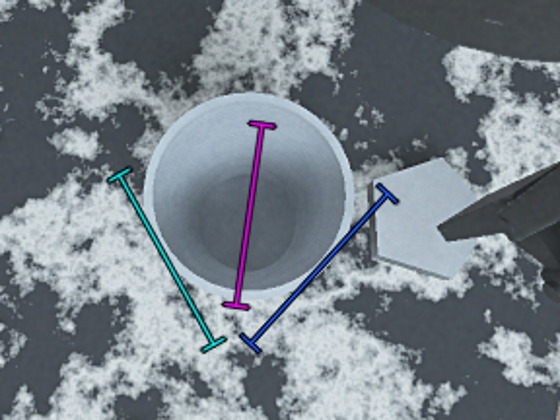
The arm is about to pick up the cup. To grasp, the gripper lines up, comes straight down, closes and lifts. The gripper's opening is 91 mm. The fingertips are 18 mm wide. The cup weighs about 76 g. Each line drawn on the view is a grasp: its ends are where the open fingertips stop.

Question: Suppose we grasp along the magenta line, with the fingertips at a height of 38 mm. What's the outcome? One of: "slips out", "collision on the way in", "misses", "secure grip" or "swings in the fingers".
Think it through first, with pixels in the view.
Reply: Open fingertips: (236, 305) and (261, 124)
Way in: clear.
The fingers overlap it by 56 mm from their tips.
Width at the pads: 85 mm
Once gripped, the pads press on it head-on.
Weight: about 76 g
Center of mass: (247, 210), 1 mm horizontally from the middle of where it's gripped
The pads can hold that.
Answer: secure grip
